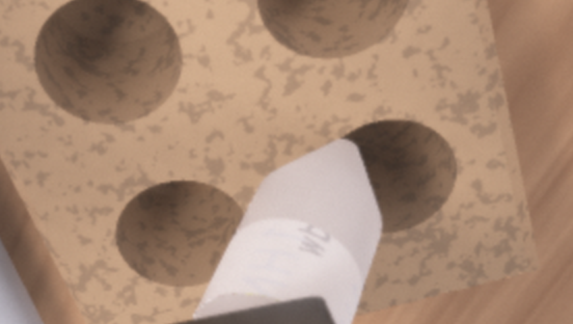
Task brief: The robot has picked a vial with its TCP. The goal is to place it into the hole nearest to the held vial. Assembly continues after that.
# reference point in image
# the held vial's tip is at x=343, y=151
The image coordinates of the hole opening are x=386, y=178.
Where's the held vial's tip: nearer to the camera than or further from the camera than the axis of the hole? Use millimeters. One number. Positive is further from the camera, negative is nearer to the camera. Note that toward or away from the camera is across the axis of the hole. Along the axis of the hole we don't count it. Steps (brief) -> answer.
Tip at x=343, y=151, hole at x=386, y=178
Gap along the axis ≈ 1.7 mm
Pushed straight in, it lands at x=341, y=142
Its miss has a component of 46.4 px nearer to the camera
Scale that way ≈ 8.5 px/mm
Offset = 46.4 / 8.5 = 5.5 mm
Answer: -5.5
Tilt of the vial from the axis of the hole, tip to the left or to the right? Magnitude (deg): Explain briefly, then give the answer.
Tip at x=343, y=151
20 mm back along its center line: x=287, y=287
If it were straight, that would be at x=376, y=287
The difference has a component of 86.3 px to the left
At about 12.43 px/mm, that's 86.3 / 12.43 = 6.9 mm
Its rear end leans asin(6.9 / 20) = 20° that way, so its tip points to the right
Answer: 20° right
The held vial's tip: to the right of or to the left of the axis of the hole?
left
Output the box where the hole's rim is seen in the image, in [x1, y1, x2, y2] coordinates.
[317, 119, 456, 233]
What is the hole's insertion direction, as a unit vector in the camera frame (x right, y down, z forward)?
[0.01, -0.58, 0.81]
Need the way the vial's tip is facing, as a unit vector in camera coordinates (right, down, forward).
[0.35, -0.59, 0.73]
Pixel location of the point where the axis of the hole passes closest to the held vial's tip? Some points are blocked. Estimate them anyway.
x=389, y=188
